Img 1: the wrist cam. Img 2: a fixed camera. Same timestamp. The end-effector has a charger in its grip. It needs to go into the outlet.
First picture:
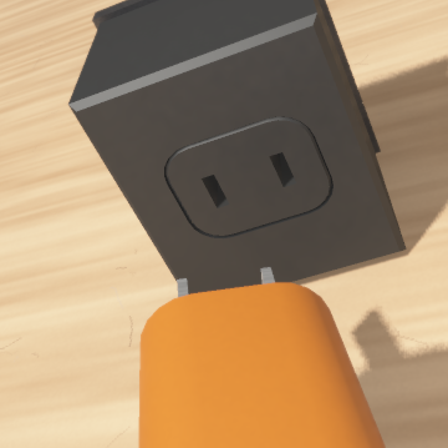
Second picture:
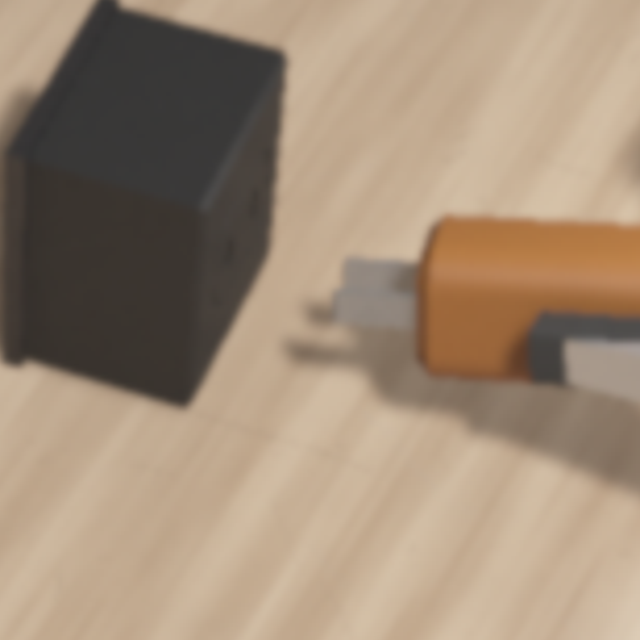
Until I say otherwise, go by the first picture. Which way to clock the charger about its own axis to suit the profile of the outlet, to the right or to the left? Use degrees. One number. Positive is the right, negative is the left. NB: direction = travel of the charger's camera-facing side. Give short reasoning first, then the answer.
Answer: Across its tip, its midline runs from (178, 295) to (271, 283)
Matched to the outlet, that would run from (182, 307) to (268, 271)
So it's rolled about 18° to the right
Answer: -18
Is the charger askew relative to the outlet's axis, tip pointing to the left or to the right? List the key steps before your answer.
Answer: Tip at (225, 289)
20 mm back along its center line: (243, 388)
If it were straight, that would be at (224, 411)
The difference has a component of 19.1 px to the right
At about 8.01 px/mm, that's 19.1 / 8.01 = 2.4 mm
Its back end leans asin(2.4 / 20) = 7° that way, so its tip points to the left
Answer: Left
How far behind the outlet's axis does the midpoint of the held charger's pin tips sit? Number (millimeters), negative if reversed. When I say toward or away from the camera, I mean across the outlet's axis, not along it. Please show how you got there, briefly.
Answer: The first picture: tip at (225, 289), outlet at (248, 181)
The second picture: tip at (338, 290), outlet at (242, 228)
Let g be the gap along the axis, d the offset away from the first picture's camera, and s the offset to the right in the first picture
s ≈ -4.2 mm
In the first picture it looks 16.1 mm out along the axis: 0.62 g + 0.79 d + 0.02 s = 16.1
In the second picture it looks 19.8 mm out along the axis: 0.98 g + 0.09 d + 0.19 s = 19.8
Solving: g = 20.6 mm, d = 4.3 mm
Answer: 4.3
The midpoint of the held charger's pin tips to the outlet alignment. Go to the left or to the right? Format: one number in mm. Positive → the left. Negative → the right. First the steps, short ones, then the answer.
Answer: Tip at (225, 289), outlet at (248, 181)
Gap along the axis ≈ 20.6 mm
Pushed straight in, it lands at (225, 201)
Its miss has a component of 23.5 px to the left
Scale that way ≈ 5.65 px/mm
Offset = 23.5 / 5.65 = 4.2 mm
Answer: -4.2
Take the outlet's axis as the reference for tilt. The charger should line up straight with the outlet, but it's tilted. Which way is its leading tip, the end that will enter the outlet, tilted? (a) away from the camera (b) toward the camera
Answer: a
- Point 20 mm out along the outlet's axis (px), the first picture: (252, 265)
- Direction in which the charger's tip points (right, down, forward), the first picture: [-0.09, -0.30, 0.95]
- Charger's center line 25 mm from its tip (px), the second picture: (478, 298)
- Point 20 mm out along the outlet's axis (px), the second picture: (346, 258)
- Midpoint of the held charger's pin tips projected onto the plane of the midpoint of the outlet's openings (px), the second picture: (230, 258)
